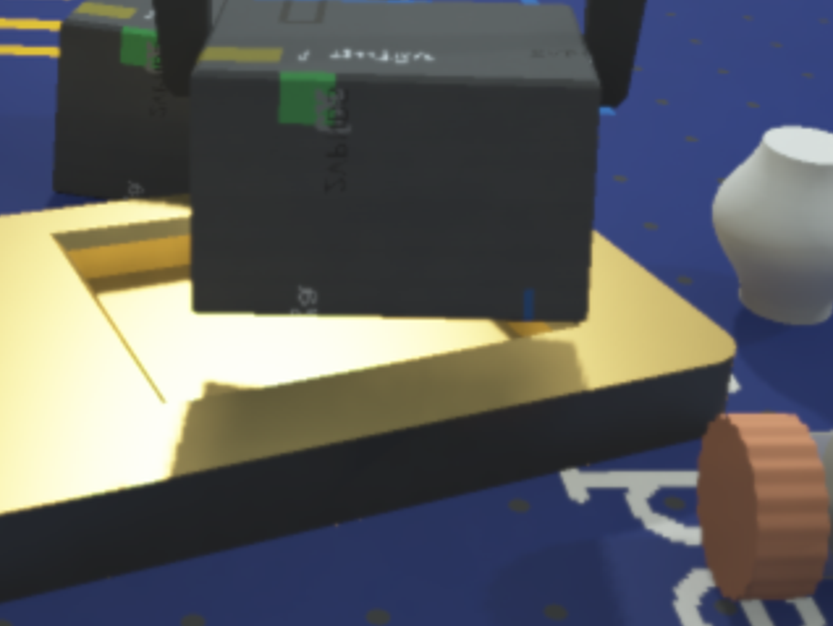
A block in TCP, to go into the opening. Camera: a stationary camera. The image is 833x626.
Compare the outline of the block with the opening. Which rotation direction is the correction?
Counterclockwise

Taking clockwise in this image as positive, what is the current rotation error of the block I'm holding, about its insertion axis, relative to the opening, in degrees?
+27.6°

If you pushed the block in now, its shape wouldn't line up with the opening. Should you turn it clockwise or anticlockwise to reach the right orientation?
Turn it anticlockwise.

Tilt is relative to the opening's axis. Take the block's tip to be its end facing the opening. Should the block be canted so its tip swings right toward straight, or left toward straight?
Left

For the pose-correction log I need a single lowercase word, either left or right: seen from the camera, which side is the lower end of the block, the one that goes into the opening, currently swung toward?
right

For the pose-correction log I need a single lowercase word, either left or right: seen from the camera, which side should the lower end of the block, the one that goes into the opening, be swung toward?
left

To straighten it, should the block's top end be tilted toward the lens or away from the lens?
Toward the lens, 2.9 degrees.

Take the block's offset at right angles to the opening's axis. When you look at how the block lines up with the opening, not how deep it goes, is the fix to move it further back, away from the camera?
Yes

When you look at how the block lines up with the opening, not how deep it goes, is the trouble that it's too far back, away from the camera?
No

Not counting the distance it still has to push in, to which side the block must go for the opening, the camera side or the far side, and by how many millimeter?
To the far side, 13 mm.

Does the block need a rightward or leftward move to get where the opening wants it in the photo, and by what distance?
Leftward, 9 mm

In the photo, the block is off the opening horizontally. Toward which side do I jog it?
The left side

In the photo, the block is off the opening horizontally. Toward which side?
The right side
